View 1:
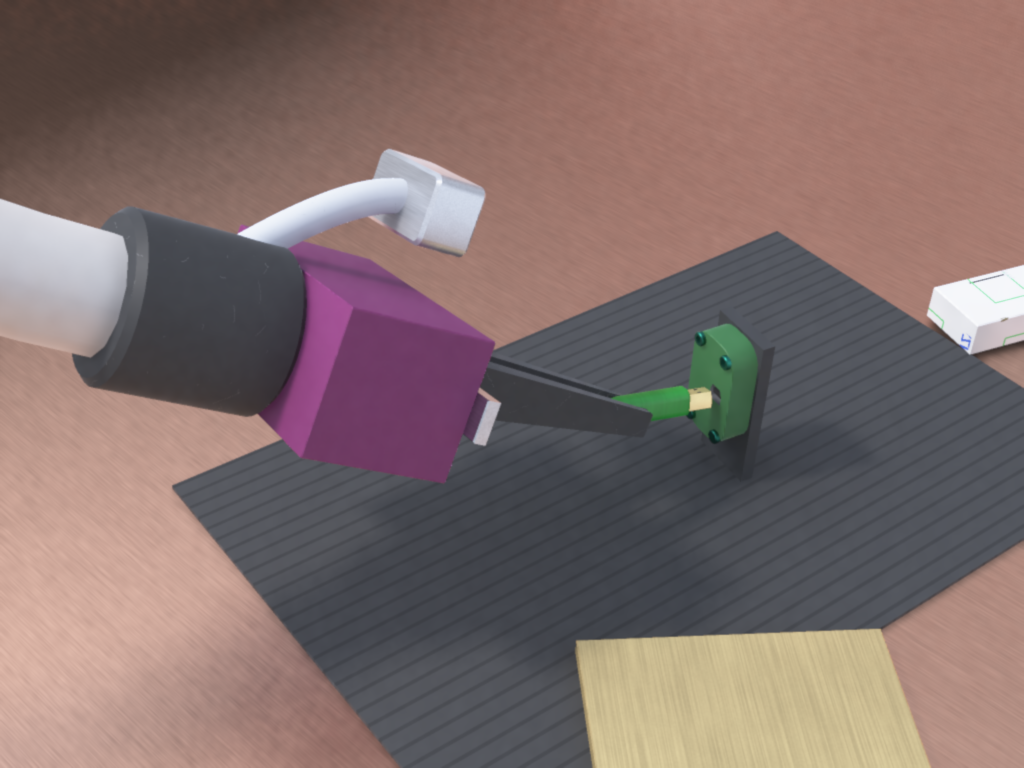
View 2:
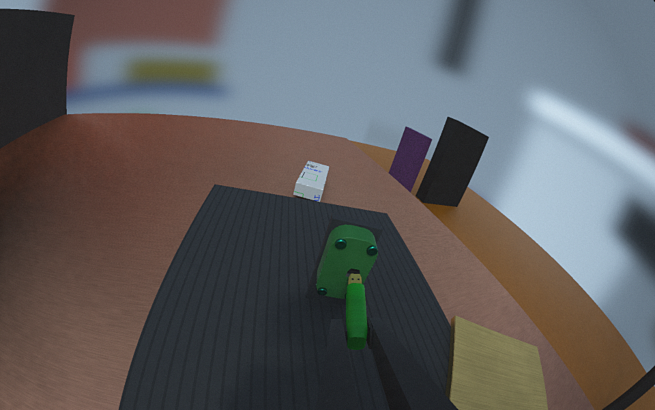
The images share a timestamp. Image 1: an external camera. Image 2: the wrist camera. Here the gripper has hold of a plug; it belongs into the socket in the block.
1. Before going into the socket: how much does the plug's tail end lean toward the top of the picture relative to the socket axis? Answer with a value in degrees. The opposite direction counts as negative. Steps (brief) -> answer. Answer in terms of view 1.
Tip at (707, 396)
30 mm back along its center line: (649, 406)
If it were straight, that would be at (652, 415)
The difference has a component of 9.1 px toward the top of the picture
At about 2.23 px/mm, that's 9.1 / 2.23 = 4.1 mm
Its tail end leans asin(4.1 / 30) = 8° that way, so its tip points toward the bottom of the picture
=> 8
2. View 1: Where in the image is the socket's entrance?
(715, 393)
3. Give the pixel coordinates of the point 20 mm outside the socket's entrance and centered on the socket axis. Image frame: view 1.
(678, 406)
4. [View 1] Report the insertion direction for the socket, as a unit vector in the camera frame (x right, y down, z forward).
[0.88, -0.27, 0.39]
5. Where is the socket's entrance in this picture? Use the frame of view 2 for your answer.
(353, 273)
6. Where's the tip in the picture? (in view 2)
(354, 278)
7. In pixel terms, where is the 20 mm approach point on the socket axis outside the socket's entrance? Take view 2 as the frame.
(355, 296)
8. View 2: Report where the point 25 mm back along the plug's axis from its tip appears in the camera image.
(355, 305)
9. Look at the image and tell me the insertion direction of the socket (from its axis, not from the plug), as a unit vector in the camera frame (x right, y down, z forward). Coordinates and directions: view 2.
[0.02, -0.48, 0.88]
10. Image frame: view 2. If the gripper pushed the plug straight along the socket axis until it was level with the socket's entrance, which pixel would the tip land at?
(354, 272)
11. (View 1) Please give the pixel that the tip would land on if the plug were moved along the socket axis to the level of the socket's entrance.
(716, 393)
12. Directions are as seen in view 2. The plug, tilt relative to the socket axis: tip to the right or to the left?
Right
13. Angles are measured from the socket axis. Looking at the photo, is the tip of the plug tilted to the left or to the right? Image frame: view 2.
To the right.
